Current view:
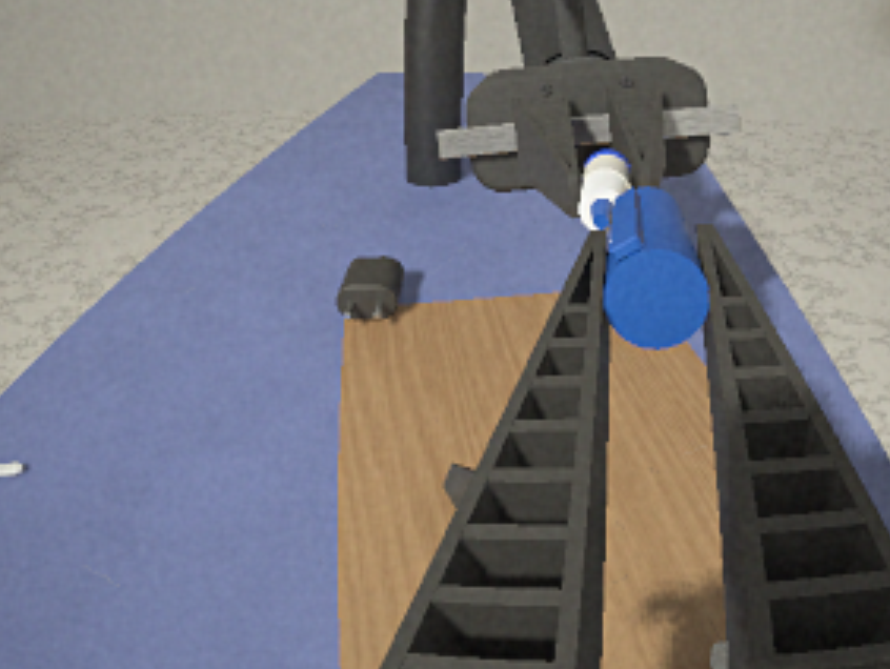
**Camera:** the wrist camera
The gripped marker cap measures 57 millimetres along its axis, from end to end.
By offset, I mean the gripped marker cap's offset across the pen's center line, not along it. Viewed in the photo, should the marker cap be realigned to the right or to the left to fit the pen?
Left
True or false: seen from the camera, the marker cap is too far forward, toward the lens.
True
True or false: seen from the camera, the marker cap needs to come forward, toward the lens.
False
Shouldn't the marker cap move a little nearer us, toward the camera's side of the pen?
No
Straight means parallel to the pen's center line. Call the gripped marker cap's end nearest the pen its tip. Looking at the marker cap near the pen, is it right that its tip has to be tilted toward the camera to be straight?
Yes
